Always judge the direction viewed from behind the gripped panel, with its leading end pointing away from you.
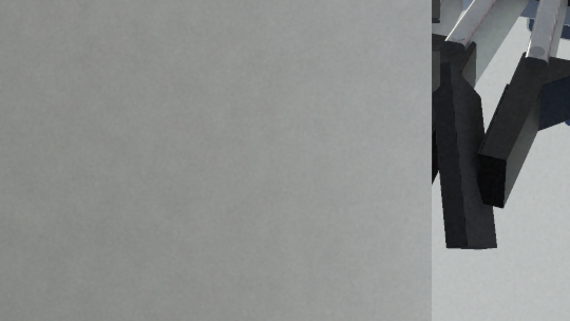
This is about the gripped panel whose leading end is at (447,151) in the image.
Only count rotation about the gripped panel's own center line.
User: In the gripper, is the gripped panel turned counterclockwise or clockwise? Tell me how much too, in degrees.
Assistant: clockwise, 19.8°
